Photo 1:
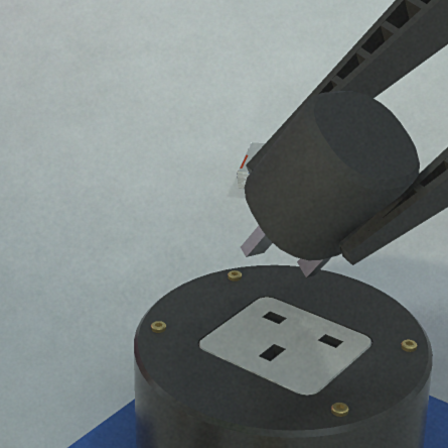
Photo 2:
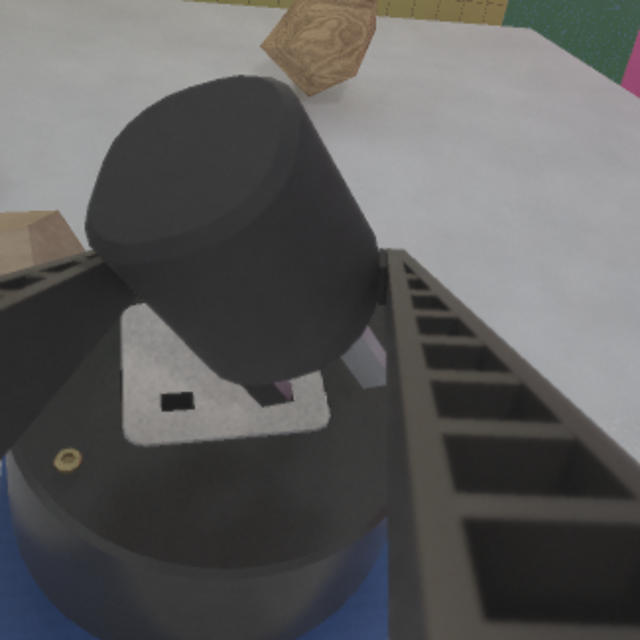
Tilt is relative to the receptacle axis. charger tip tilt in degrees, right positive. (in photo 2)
32
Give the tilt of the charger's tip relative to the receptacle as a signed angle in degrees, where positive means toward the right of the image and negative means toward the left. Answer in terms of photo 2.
+32°
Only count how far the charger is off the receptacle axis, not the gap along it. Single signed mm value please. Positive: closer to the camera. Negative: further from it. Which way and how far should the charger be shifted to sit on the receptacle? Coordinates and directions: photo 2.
-7.8
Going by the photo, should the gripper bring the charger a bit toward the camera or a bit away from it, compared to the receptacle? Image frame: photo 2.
A bit away from the camera, 7.8 mm.
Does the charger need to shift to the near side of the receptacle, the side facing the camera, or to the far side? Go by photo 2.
far
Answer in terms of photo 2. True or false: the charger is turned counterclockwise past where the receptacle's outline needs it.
False
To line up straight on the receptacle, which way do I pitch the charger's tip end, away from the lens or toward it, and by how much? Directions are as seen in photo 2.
Toward the lens, 13°
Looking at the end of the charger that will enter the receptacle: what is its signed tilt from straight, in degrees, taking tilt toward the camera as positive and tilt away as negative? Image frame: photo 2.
-13°
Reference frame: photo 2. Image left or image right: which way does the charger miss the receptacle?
Image right
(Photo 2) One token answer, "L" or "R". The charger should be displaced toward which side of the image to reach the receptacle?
L
